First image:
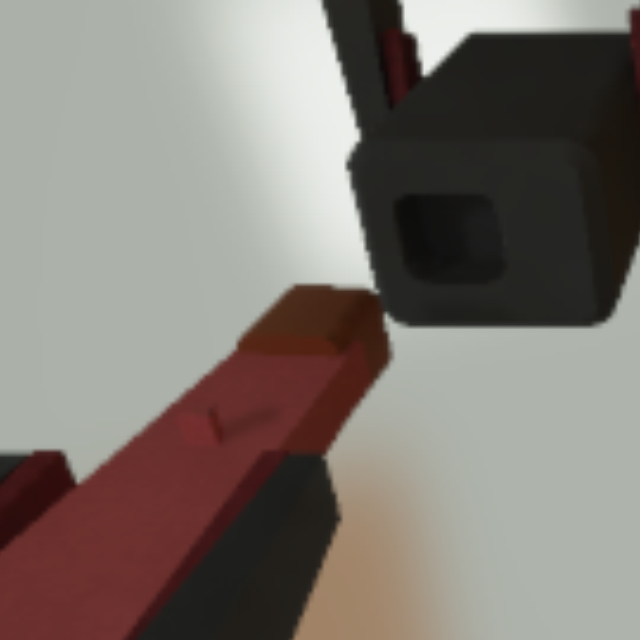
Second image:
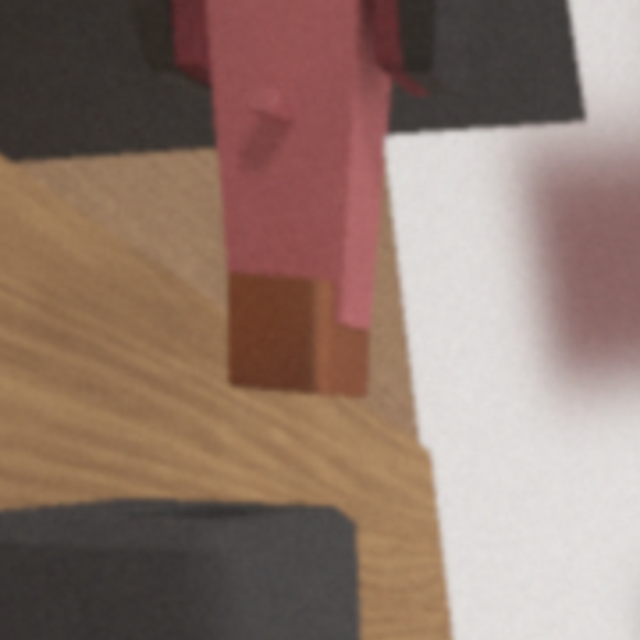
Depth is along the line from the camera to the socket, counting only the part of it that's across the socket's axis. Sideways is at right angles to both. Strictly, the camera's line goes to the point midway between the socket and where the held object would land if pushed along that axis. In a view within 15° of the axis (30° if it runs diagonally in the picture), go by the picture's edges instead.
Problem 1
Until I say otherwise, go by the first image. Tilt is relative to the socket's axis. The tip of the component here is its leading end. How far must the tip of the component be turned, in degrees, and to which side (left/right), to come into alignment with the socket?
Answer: 3 degrees, left
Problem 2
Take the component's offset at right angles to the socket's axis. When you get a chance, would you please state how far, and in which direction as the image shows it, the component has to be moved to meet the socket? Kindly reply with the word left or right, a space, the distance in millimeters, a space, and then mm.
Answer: right 3.4 mm
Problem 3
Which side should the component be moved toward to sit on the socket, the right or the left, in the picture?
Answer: right
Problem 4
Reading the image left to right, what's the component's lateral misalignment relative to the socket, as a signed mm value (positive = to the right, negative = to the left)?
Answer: -3.4 mm
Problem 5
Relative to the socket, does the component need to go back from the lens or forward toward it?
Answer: Forward toward the lens, 7.4 mm.
